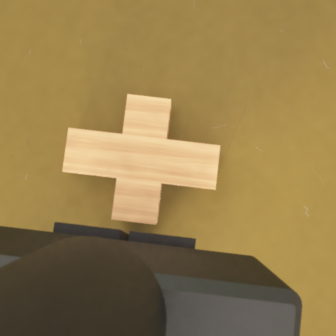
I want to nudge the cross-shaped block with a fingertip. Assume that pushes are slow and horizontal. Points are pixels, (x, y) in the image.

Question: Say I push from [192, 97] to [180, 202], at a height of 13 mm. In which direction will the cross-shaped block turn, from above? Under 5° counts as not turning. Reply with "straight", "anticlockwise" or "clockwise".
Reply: clockwise
